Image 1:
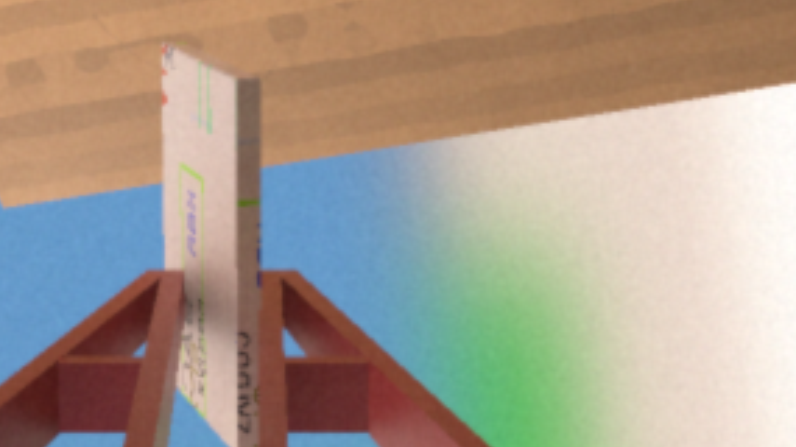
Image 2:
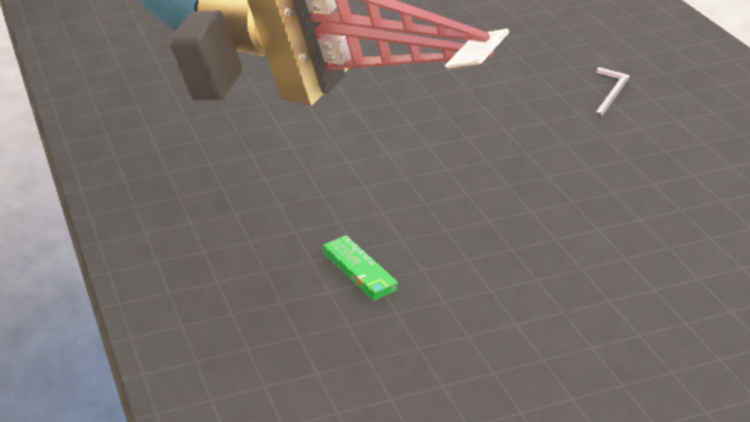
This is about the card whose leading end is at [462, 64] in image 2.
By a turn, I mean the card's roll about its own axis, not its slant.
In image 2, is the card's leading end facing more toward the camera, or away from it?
Toward
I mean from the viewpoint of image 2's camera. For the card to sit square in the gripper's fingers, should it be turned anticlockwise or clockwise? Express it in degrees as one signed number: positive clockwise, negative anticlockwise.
17.2
